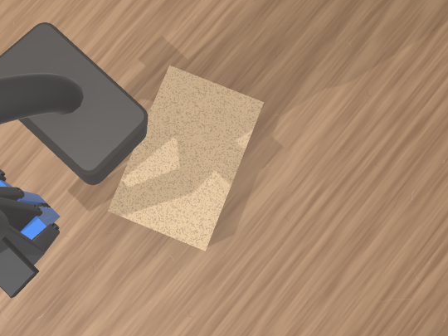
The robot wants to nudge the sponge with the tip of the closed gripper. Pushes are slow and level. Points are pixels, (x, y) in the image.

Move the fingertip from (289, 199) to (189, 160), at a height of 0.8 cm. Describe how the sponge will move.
It slides along with almost no turn.
